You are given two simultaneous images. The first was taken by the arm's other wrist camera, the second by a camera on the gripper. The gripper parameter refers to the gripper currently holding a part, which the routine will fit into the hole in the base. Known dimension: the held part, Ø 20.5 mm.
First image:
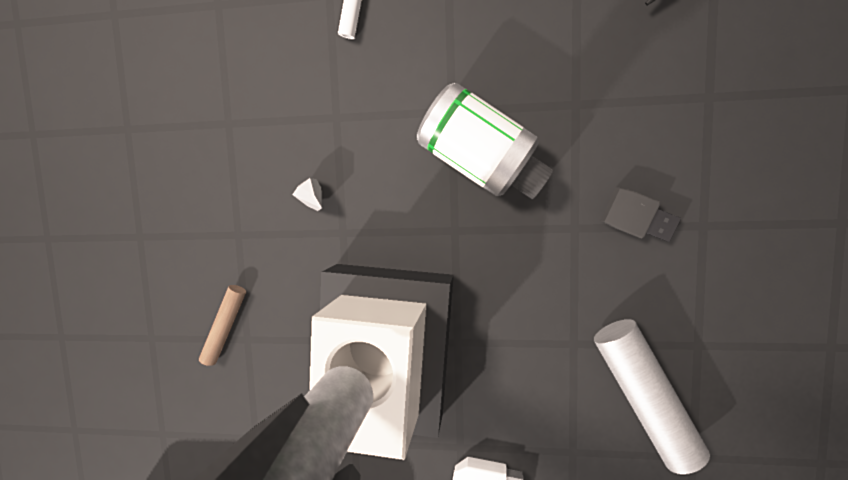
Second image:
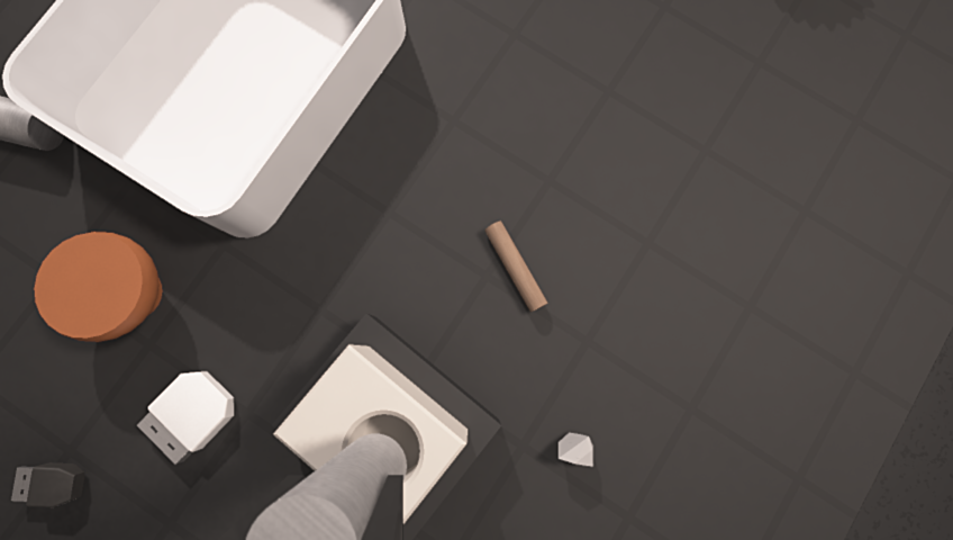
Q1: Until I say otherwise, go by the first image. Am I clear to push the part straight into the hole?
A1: Yes. It's lined up and straight, so slide it straight in.
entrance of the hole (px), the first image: (360, 374)
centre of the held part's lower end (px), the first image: (345, 394)
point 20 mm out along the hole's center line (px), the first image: (344, 397)
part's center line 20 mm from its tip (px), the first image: (325, 422)
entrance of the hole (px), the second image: (382, 452)
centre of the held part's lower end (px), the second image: (374, 467)
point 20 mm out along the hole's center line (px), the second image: (371, 464)
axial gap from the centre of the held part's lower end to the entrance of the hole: 20 mm
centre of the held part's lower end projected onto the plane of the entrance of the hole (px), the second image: (384, 455)
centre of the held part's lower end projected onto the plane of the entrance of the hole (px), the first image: (360, 371)
